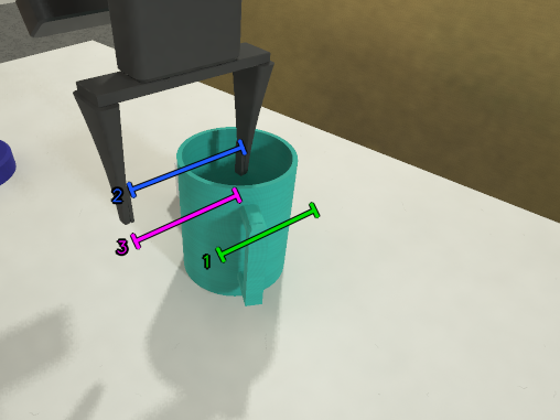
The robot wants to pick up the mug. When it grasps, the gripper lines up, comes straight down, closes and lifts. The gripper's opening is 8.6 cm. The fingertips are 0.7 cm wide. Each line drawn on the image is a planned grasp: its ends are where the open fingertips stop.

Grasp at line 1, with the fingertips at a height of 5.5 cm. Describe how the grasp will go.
It's held firmly, and lifts cleanly.
